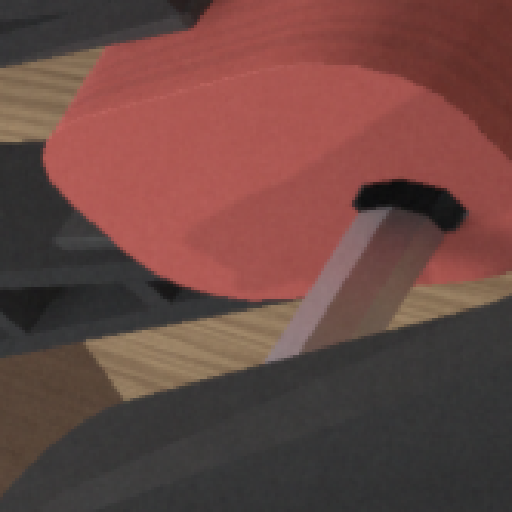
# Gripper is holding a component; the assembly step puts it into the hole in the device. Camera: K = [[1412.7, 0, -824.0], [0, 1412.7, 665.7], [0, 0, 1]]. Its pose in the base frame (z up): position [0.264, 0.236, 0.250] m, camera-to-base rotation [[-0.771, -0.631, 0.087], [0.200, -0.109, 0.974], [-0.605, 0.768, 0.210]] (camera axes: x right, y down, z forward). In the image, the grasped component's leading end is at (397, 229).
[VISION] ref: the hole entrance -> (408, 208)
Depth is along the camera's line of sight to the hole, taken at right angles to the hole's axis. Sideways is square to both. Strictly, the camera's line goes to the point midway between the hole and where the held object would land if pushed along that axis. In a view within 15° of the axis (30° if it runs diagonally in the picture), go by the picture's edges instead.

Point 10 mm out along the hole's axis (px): (331, 331)
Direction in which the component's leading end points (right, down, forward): [0.52, -0.85, -0.02]
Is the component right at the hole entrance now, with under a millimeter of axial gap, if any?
Yes
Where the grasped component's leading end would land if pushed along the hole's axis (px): (401, 223)
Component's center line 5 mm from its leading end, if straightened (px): (359, 290)
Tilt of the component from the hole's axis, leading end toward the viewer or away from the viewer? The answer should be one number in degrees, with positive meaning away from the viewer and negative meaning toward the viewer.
0
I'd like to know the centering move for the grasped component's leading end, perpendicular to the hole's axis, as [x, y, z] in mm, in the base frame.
[0.9, -1.7, -0.2]
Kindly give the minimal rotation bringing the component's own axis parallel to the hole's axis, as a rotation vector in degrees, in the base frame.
[0, 0, 0]
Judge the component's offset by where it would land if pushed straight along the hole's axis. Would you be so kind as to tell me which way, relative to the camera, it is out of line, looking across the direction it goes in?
Away from the camera
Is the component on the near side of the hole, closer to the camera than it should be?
No
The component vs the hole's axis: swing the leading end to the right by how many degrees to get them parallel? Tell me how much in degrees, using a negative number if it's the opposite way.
0
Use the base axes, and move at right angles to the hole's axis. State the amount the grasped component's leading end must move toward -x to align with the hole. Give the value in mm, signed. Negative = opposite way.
-0.9
